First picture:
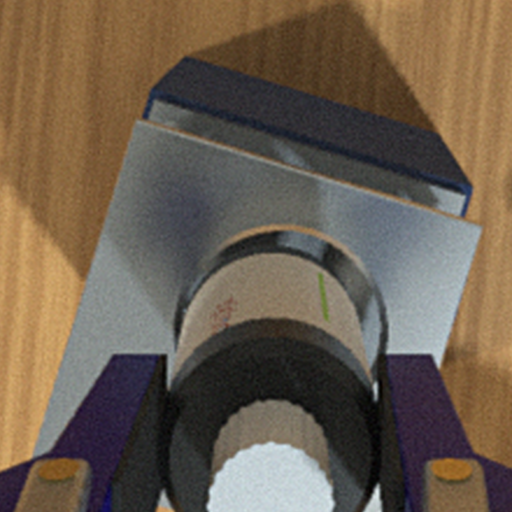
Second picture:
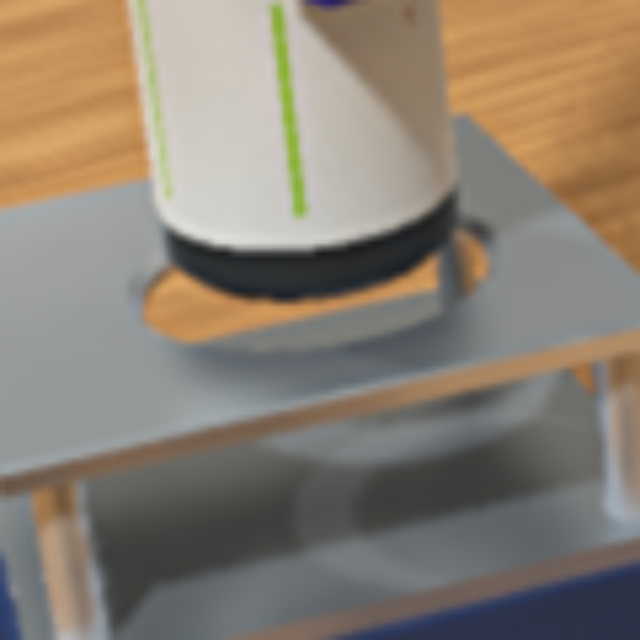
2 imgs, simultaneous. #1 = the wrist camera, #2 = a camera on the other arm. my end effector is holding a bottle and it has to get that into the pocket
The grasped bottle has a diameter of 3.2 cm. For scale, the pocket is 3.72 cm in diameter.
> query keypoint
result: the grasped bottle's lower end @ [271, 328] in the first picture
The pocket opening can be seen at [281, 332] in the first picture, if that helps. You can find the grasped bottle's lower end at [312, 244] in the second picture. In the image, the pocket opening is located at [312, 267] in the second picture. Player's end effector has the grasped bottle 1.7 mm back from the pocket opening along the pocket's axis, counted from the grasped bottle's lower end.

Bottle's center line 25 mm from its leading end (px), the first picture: [271, 388]
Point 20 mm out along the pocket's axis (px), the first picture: [277, 378]
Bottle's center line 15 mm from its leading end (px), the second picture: [298, 115]
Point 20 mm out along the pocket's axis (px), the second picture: [288, 91]
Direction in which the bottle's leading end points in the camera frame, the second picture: [0.11, 0.94, 0.32]
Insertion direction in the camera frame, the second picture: [0.13, 0.95, 0.29]
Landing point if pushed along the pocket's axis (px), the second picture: [314, 259]
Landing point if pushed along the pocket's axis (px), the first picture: [271, 324]
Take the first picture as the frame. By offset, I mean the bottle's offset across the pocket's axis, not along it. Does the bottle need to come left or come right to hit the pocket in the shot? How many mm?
Right, 2 mm
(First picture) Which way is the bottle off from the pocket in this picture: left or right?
left
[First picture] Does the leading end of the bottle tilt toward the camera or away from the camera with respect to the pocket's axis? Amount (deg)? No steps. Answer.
0 deg
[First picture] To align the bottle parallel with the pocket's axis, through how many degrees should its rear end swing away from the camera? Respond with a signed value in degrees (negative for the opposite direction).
0
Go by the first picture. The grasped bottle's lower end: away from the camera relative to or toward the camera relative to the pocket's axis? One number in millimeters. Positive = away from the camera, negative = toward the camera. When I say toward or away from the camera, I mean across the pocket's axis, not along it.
-1
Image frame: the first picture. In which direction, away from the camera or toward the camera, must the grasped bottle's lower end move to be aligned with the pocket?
Away
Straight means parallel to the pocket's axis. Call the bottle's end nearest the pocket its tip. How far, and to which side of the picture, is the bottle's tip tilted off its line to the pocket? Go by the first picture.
2° to the left
